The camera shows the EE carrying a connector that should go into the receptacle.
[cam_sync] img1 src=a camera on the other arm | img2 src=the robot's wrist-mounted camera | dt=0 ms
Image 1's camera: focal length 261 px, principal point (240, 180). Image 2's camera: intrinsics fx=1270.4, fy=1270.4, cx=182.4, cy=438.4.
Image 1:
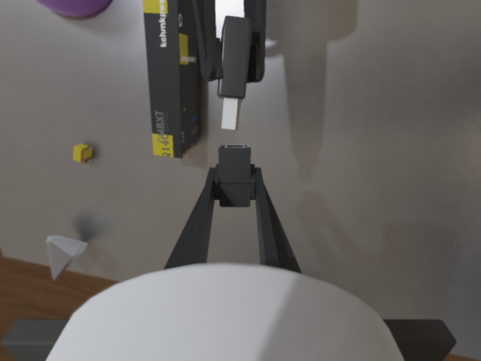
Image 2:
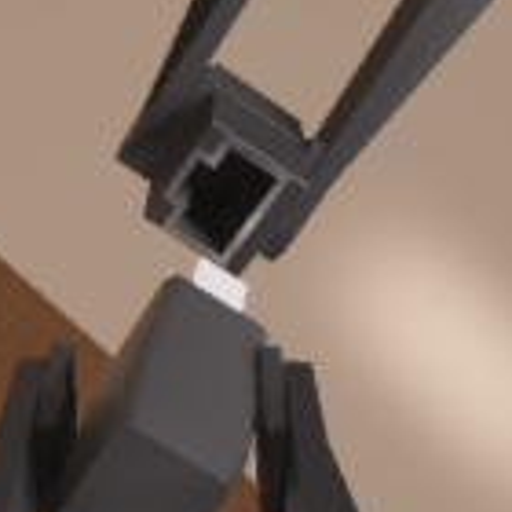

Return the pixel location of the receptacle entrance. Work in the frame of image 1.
(235, 146)
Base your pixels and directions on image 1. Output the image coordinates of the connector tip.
(228, 129)
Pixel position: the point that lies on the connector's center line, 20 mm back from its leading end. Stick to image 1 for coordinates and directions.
(231, 87)
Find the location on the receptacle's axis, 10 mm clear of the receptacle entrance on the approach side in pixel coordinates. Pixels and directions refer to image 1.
(234, 124)
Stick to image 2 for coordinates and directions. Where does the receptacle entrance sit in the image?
(225, 202)
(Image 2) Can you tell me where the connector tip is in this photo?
(199, 308)
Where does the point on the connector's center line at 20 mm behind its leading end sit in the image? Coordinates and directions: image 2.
(178, 376)
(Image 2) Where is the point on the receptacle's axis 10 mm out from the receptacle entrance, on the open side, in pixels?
(224, 232)
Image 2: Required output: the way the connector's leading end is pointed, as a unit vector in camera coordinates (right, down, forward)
[0.12, -0.46, 0.88]
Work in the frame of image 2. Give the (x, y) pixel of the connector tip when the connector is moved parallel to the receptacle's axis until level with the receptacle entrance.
(201, 282)
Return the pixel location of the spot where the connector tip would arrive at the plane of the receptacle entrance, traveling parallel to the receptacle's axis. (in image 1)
(228, 144)
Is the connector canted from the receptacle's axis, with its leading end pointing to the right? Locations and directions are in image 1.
no
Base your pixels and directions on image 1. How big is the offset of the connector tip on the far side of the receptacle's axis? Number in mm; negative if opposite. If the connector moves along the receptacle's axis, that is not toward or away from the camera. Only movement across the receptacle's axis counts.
10.6
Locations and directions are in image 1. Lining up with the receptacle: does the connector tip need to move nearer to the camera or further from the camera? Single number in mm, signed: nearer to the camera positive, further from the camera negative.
10.6
